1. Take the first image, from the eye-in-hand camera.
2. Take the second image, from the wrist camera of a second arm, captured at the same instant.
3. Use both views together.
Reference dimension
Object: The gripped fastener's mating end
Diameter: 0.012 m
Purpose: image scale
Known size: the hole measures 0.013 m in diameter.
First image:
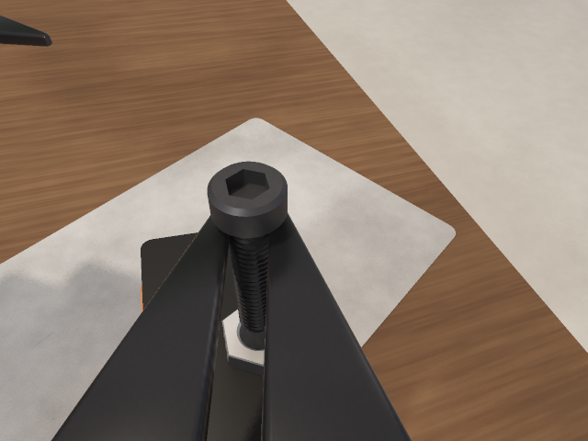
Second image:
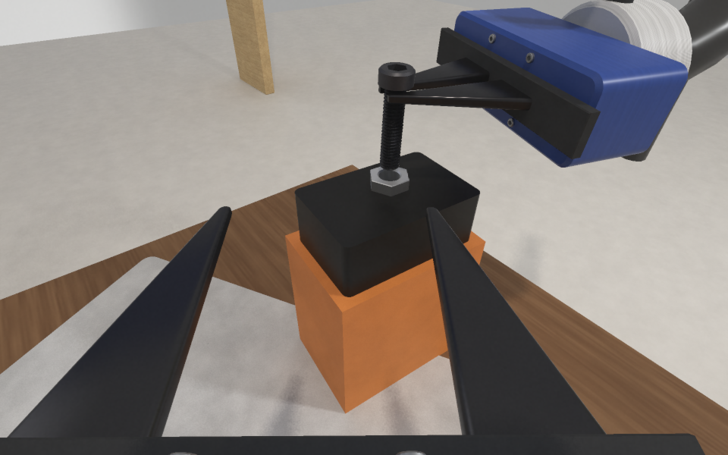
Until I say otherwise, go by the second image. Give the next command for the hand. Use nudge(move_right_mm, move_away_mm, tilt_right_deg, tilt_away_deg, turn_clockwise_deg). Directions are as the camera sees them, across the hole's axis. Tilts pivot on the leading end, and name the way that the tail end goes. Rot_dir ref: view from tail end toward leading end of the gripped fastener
nudge(0.4, 0.7, -1, 2, 0)
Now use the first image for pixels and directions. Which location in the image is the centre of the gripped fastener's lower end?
[257, 317]
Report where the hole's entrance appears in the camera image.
[259, 330]
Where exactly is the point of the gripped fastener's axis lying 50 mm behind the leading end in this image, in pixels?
[248, 205]
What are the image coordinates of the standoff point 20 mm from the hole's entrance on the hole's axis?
[259, 295]
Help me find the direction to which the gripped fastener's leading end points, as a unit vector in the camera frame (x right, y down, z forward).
[-0.01, 0.69, 0.72]
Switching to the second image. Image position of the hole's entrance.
[389, 174]
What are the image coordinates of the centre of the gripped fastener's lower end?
[389, 165]
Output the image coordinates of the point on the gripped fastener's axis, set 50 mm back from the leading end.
[396, 81]
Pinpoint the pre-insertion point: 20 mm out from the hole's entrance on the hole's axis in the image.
[391, 144]
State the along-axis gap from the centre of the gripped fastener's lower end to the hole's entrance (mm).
6.8 mm
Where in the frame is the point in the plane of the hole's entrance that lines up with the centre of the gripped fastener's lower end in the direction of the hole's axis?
[388, 175]
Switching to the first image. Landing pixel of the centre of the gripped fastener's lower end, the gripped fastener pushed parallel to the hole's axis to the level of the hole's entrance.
[257, 328]
